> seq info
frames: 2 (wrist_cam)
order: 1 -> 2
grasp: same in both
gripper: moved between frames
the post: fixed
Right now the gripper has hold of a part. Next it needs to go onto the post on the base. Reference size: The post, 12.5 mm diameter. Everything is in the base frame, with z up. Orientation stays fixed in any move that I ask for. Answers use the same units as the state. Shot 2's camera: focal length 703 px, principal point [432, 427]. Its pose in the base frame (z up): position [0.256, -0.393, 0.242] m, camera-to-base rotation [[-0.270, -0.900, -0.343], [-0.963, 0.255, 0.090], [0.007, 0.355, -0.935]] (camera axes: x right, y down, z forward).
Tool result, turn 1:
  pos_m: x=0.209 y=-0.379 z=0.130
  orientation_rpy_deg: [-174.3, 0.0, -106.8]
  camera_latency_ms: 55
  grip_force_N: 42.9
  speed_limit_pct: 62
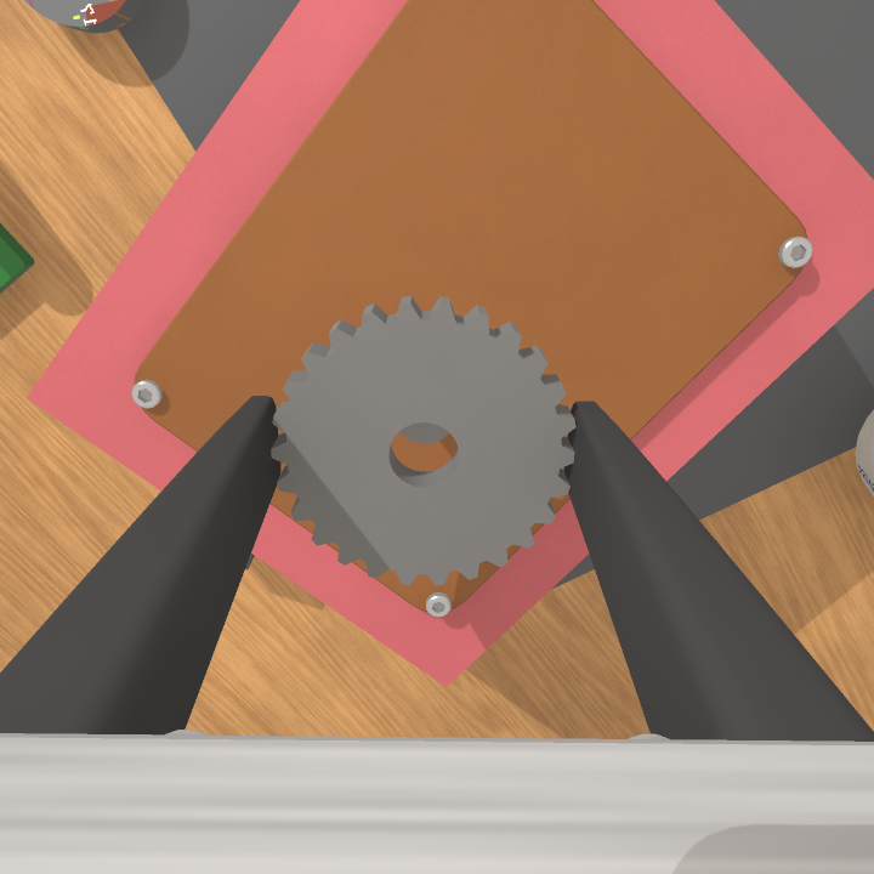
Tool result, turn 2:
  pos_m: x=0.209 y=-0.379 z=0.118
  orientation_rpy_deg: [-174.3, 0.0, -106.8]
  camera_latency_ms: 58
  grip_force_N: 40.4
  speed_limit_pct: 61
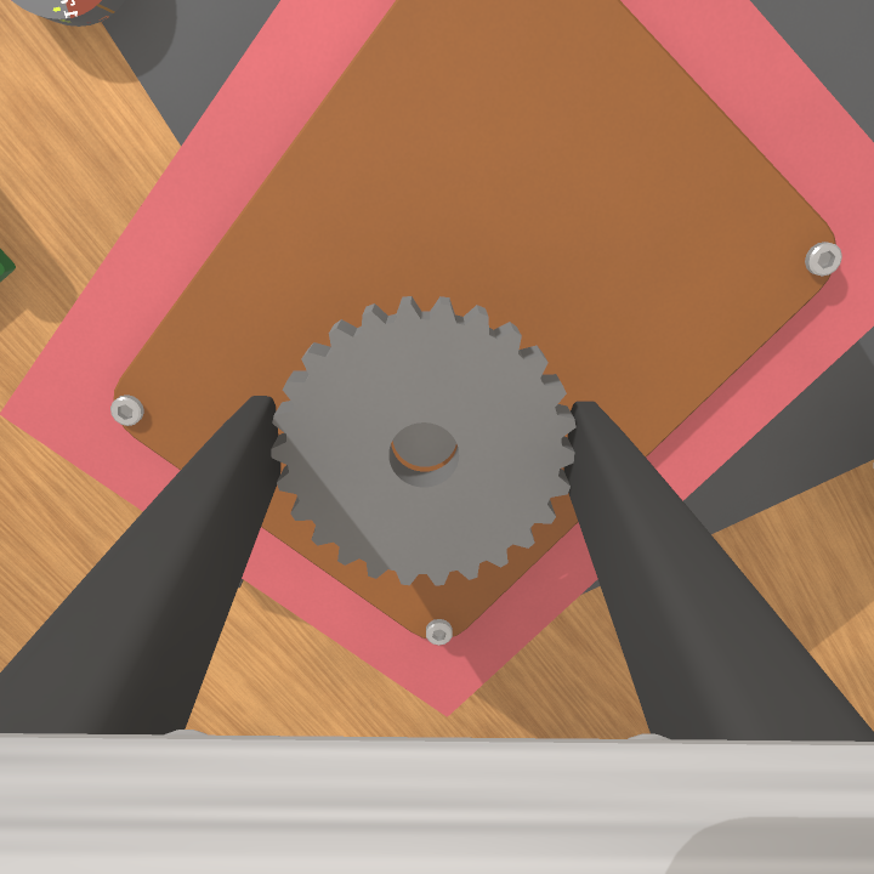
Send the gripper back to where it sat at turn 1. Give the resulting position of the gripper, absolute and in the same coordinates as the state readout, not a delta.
x=0.209 y=-0.379 z=0.130
